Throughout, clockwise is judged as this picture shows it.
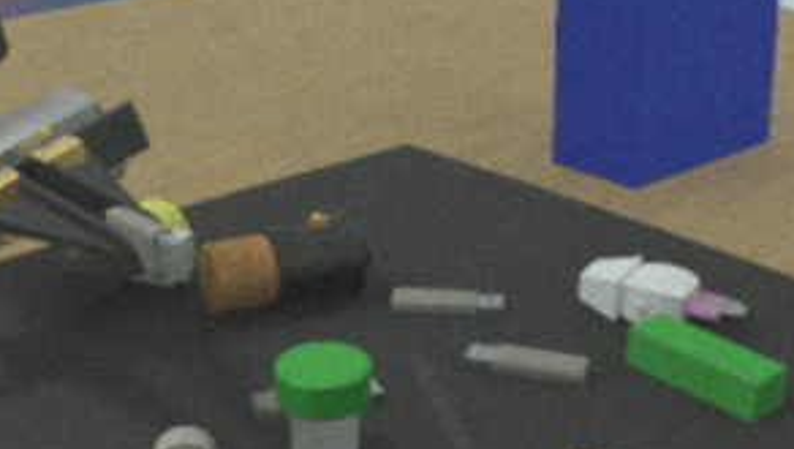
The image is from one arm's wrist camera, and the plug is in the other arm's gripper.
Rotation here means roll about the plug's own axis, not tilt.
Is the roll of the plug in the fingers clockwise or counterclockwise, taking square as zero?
clockwise

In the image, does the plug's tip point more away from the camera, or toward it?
toward

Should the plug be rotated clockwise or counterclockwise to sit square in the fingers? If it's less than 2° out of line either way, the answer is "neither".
counterclockwise
